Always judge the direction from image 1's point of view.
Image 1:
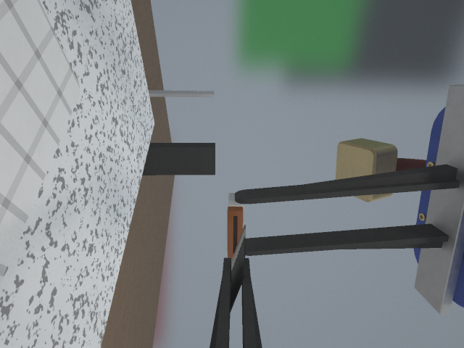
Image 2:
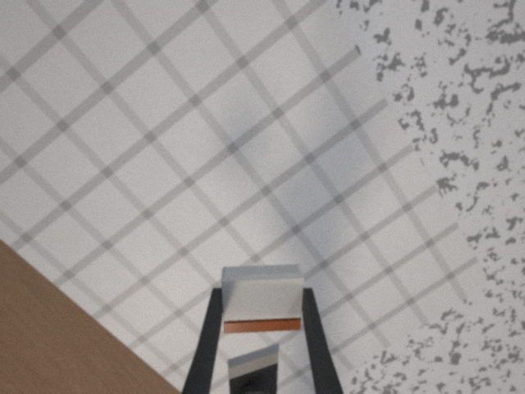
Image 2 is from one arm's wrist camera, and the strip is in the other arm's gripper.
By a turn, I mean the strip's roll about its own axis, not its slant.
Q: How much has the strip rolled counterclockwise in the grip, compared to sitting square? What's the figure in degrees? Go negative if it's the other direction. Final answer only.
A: -17
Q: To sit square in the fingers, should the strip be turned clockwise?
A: no
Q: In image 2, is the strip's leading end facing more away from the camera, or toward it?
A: toward
